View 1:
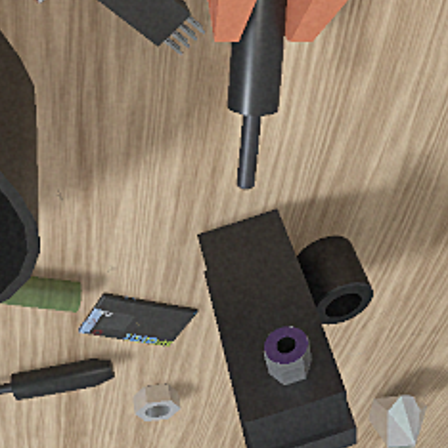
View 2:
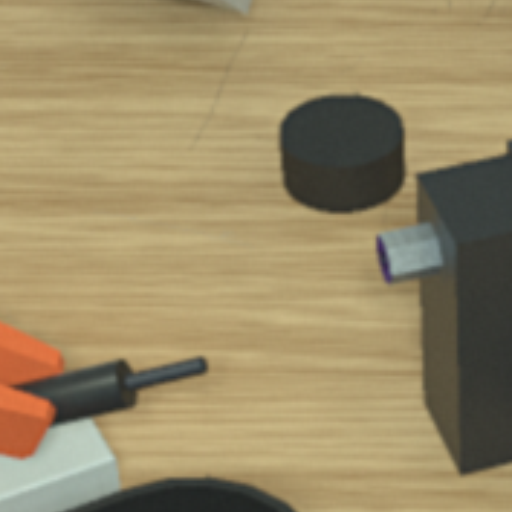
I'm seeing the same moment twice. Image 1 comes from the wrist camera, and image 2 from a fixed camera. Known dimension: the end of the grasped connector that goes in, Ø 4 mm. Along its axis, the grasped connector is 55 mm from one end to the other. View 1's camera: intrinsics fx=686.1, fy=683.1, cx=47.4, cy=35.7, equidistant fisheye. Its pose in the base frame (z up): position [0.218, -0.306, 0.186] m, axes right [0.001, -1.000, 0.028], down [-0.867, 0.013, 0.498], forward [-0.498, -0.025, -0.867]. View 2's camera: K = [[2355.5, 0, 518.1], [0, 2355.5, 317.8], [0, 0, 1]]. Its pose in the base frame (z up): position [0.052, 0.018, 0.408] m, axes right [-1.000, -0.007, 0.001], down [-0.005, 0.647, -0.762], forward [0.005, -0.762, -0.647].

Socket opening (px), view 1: [286, 345]
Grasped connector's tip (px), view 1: [245, 187]
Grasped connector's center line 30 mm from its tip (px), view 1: [257, 51]
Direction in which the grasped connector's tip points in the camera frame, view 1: [0.00, 0.98, 0.21]
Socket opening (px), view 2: [383, 259]
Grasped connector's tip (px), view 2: [205, 364]
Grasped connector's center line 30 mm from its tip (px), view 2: [75, 395]
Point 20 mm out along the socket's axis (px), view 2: [291, 280]
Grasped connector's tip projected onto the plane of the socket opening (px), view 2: [386, 322]
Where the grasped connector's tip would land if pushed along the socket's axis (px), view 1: [269, 289]
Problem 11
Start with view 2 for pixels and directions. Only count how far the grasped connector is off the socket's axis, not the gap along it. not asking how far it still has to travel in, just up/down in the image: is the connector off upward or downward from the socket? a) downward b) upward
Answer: a
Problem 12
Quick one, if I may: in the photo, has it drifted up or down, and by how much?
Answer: Down, 13 mm
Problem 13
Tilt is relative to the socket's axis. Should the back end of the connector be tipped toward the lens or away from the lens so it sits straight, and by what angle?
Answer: Toward the lens, 27°
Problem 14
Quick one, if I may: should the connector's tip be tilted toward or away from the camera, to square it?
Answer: Away
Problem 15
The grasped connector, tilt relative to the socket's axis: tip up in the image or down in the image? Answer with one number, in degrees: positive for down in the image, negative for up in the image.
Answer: -1
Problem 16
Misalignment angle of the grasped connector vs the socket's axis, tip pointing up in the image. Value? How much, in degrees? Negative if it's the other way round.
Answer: 1
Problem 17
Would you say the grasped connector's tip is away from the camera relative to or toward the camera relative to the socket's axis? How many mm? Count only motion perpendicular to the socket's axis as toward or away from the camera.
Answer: Away, 12 mm
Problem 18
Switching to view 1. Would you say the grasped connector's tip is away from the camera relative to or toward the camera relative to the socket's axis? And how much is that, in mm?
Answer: Away, 17 mm
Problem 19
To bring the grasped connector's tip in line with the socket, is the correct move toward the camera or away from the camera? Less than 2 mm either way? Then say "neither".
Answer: Toward
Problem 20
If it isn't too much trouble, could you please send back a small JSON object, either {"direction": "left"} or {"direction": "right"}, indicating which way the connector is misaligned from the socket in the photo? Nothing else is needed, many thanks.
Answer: {"direction": "left"}
